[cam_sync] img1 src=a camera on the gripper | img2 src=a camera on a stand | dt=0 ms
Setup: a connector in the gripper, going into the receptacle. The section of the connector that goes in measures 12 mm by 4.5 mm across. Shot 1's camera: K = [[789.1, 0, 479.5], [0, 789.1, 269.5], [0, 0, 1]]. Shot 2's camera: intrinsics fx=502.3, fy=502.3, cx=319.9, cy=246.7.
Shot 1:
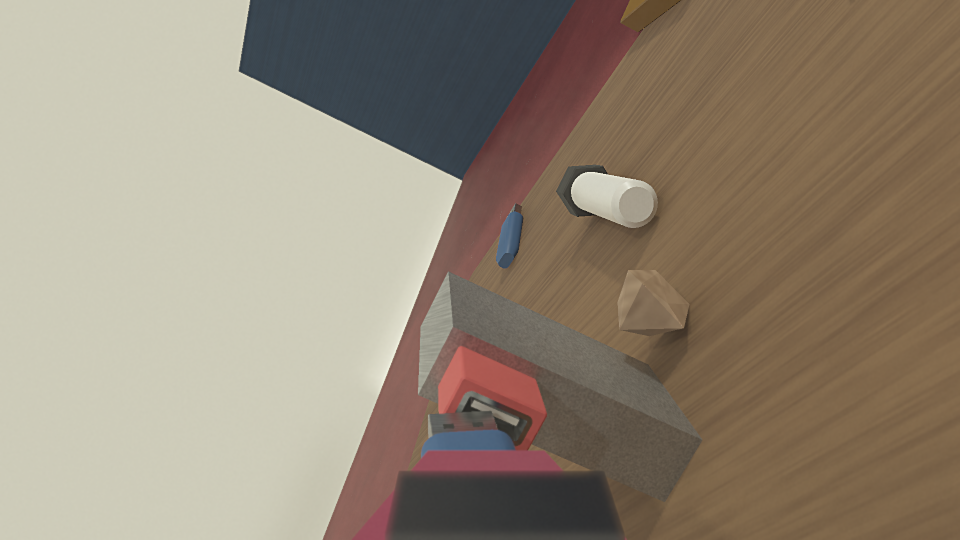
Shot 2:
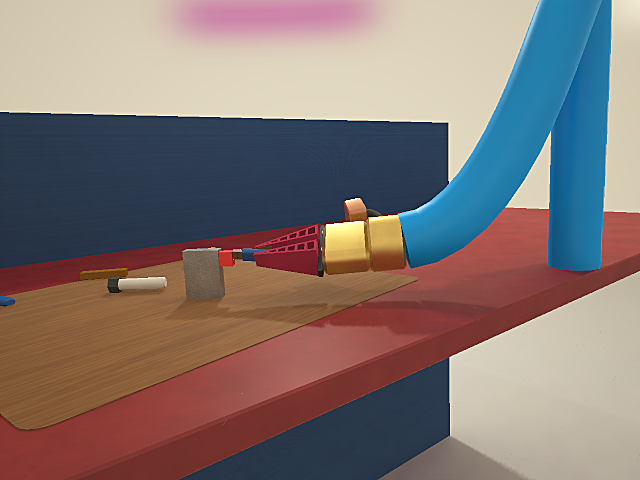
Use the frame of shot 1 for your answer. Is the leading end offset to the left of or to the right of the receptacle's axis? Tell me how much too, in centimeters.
left, 0.6 cm

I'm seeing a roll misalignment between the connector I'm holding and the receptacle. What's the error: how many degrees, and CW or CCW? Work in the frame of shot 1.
26.5° CCW

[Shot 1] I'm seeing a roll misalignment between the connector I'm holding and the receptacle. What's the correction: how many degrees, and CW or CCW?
26.5° CW

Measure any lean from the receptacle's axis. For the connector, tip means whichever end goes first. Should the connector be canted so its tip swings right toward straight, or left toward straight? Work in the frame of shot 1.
Right
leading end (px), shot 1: x=460, y=422
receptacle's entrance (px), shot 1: x=493, y=418
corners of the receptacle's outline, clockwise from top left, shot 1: x=469, y=395, x=527, y=421, x=516, y=441, x=458, y=416
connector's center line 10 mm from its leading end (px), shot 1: x=466, y=448
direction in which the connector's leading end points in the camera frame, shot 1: [-0.13, -0.26, 0.96]
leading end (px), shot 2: x=233, y=254
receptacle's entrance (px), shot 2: x=233, y=258
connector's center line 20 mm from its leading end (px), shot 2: x=249, y=254
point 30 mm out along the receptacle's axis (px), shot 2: x=257, y=257
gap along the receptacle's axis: 0.1 cm
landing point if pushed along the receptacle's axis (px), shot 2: x=232, y=254
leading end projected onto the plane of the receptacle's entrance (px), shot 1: x=459, y=421
